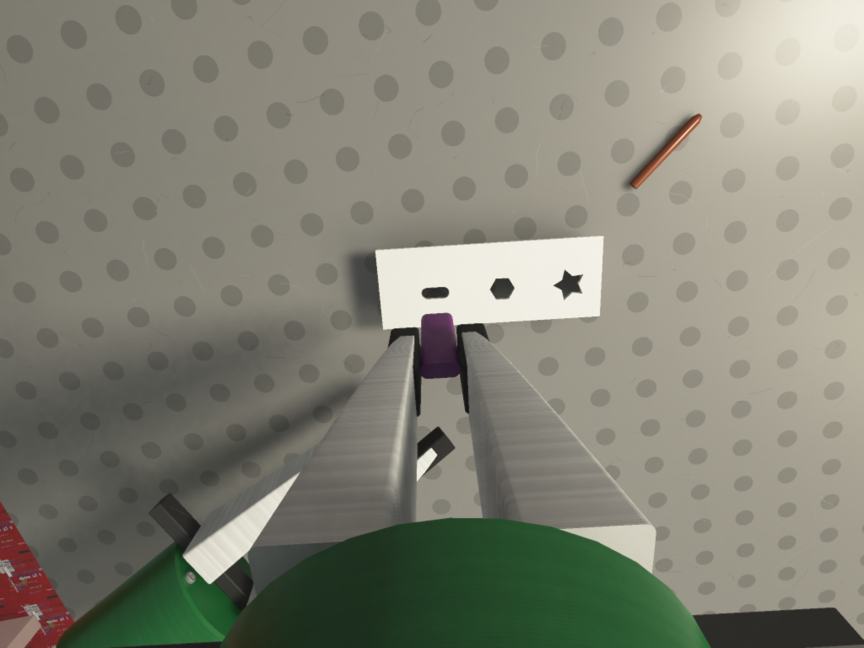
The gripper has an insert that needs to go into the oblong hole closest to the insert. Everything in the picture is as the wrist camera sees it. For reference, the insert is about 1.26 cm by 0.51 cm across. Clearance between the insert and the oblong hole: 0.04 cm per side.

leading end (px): (436, 319)
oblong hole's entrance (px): (435, 293)
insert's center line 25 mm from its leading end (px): (438, 341)
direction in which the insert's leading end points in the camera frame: [-0.01, -0.32, 0.95]
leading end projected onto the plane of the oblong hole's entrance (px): (435, 292)
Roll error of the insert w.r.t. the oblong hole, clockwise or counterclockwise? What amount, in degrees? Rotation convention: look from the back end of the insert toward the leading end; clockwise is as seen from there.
0 degrees
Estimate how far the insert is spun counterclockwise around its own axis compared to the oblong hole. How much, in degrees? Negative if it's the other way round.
0
